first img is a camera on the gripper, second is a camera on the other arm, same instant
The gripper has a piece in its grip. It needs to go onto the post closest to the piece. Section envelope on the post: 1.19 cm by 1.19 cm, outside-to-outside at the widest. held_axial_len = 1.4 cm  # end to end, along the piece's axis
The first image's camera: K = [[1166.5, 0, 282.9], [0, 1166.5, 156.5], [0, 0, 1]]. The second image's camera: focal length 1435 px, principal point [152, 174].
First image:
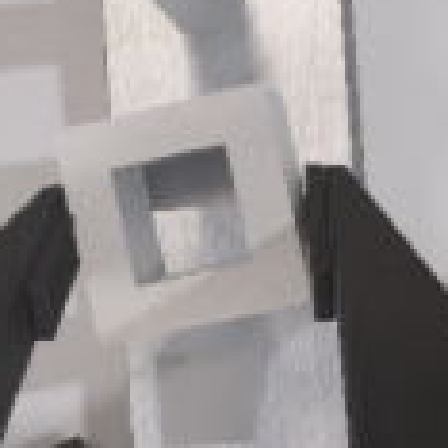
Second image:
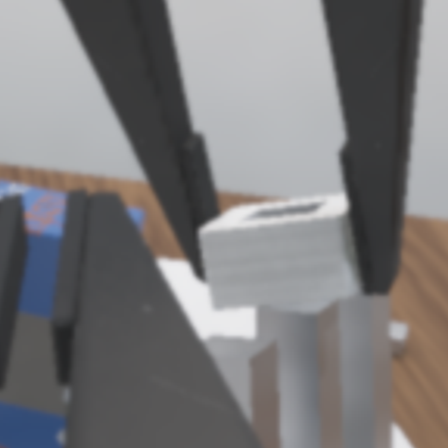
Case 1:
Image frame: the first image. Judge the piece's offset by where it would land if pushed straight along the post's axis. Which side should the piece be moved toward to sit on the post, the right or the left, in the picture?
left

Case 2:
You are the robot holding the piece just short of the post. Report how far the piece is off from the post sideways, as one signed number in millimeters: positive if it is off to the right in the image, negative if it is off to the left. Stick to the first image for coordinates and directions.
+3 mm

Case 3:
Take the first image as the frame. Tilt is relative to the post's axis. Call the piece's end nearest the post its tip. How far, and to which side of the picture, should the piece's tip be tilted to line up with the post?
7° to the left

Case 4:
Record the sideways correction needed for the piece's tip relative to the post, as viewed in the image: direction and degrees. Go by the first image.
Left, 7°

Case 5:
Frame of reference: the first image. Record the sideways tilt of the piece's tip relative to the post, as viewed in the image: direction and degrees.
Right, 7°

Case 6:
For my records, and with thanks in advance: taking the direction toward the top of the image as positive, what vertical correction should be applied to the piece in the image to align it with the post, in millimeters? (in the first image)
+6 mm

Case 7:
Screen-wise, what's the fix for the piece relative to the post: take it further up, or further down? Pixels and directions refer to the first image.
Take it further up on the screen.

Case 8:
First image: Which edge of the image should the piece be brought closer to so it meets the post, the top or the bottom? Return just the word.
top

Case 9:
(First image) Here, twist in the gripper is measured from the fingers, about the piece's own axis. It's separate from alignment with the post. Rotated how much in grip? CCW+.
+9°

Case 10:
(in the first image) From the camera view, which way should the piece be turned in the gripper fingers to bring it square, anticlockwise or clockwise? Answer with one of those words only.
clockwise

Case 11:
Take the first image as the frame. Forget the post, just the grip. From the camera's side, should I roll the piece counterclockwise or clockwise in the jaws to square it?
clockwise

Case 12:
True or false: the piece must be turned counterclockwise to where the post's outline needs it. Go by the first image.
False

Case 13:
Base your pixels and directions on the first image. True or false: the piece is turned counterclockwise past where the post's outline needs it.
True

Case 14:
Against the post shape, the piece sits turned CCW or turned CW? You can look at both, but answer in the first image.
CCW
